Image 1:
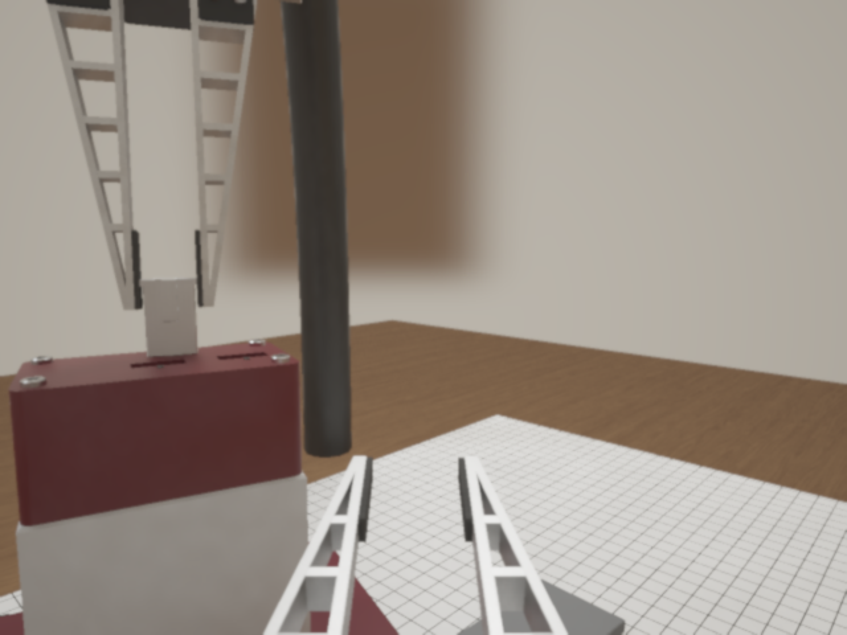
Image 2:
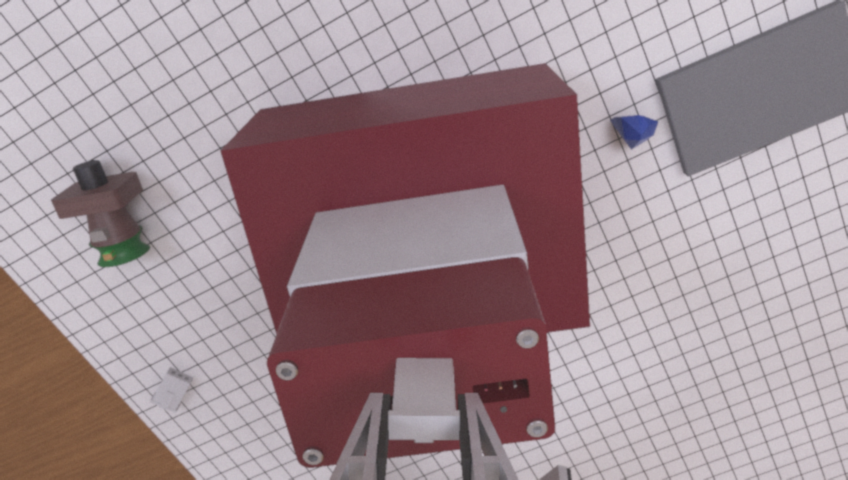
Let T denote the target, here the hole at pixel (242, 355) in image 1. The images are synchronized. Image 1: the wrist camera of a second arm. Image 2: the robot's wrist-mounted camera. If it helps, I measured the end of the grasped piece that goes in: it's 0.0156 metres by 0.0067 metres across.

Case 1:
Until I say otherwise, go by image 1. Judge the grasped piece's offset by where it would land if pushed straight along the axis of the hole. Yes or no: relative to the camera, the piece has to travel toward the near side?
Yes
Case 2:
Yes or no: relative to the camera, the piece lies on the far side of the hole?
Yes
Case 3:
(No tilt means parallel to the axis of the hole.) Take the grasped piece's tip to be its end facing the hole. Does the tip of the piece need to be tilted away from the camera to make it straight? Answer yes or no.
yes
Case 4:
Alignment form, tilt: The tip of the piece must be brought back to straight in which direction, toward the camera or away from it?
The tip must be brought back 2° away from the camera.
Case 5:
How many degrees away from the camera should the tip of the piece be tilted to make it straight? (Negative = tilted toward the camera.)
2°
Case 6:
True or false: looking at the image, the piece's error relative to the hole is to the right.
False
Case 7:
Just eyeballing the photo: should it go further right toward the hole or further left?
It should go further right.
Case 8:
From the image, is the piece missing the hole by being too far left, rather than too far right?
Yes
